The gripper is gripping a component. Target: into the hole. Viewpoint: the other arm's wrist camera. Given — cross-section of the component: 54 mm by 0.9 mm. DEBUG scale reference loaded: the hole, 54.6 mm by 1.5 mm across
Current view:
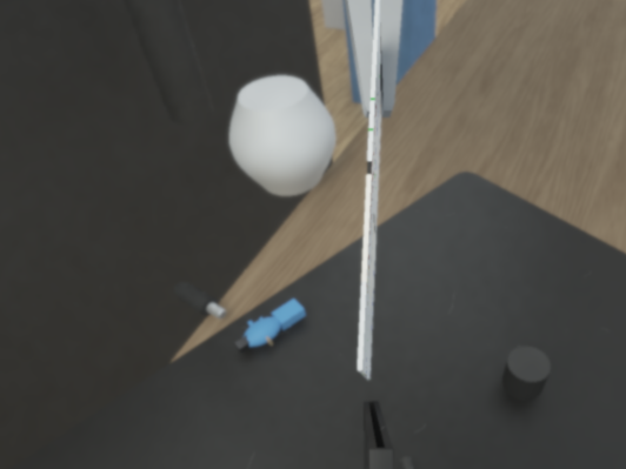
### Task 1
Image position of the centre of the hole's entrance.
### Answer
[374, 419]
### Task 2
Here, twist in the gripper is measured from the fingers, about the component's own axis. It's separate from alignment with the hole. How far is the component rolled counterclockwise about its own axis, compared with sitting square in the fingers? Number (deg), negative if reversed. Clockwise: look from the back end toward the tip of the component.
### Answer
-5
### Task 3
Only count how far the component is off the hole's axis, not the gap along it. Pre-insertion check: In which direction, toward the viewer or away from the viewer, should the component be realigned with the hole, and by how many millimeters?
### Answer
Toward the viewer, 6.5 mm
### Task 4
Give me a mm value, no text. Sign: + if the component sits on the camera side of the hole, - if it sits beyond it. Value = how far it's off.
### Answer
-6.5
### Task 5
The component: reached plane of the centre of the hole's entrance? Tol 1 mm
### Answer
no
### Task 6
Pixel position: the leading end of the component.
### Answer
[365, 376]
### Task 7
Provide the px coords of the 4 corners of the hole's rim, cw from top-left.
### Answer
[368, 402], [373, 402], [384, 446], [376, 446]
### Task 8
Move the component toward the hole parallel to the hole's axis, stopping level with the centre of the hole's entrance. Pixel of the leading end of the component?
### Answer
[365, 414]
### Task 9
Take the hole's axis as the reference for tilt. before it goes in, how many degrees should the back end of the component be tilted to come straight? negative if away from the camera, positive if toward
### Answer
+8°
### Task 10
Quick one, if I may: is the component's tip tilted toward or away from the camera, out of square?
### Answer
Toward
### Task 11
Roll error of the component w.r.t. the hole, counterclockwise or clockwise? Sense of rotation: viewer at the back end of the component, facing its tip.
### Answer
clockwise
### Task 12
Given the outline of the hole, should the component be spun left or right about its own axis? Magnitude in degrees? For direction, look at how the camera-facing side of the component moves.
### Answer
right, 3°
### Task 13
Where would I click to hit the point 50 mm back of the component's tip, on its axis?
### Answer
[373, 186]
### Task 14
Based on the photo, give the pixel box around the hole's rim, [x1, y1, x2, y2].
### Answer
[368, 402, 384, 446]
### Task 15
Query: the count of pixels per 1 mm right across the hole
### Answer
4.3
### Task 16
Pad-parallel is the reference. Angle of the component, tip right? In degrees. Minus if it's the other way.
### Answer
-6
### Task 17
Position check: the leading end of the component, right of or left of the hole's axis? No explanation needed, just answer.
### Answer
left
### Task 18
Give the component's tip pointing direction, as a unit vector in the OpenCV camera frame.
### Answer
[-0.04, 0.98, -0.20]
